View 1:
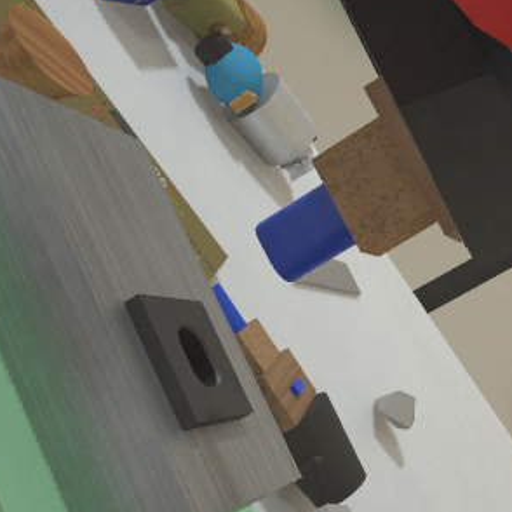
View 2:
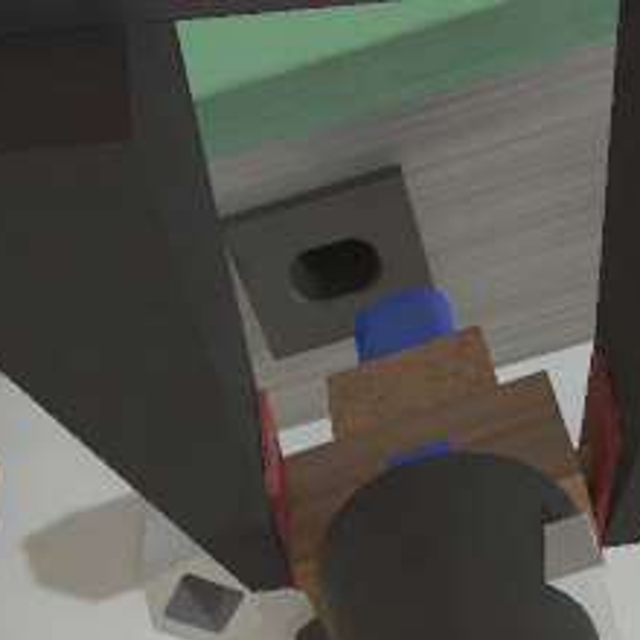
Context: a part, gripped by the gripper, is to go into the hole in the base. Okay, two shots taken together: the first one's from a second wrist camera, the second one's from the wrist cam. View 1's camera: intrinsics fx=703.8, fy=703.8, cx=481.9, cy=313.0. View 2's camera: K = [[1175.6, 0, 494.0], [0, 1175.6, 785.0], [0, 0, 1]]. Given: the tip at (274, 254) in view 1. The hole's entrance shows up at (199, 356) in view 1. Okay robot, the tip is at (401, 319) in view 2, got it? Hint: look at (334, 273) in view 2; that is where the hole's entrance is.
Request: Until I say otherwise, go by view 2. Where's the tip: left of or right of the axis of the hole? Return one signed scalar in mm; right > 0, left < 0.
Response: 8
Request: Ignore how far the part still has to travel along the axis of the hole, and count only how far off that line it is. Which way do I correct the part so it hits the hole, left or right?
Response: left
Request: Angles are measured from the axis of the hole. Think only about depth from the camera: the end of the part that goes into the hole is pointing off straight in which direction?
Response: Away from the camera
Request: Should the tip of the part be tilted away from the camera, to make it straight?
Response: No
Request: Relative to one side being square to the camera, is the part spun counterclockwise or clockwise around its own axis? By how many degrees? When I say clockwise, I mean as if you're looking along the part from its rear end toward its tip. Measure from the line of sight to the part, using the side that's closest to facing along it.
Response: 7° counterclockwise
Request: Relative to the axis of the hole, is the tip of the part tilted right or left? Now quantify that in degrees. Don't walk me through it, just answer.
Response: 1° left
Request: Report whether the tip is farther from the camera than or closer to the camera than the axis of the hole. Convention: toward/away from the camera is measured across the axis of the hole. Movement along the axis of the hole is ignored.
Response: Closer
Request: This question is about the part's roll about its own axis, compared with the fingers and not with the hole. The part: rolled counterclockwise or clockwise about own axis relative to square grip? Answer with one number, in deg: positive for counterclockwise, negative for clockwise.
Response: 13
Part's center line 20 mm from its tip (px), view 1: (363, 199)
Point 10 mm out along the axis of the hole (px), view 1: (242, 332)
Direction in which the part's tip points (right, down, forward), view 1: [-0.86, 0.49, 0.15]
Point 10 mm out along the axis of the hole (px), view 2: (339, 310)
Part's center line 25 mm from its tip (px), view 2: (424, 430)
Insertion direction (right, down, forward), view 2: [-0.15, -0.78, 0.60]
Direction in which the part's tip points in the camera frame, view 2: [-0.16, -0.76, 0.63]
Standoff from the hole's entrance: 24 mm
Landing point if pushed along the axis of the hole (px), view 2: (384, 224)
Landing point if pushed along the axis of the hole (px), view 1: (167, 315)
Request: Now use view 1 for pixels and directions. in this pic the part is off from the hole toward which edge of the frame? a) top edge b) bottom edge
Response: a
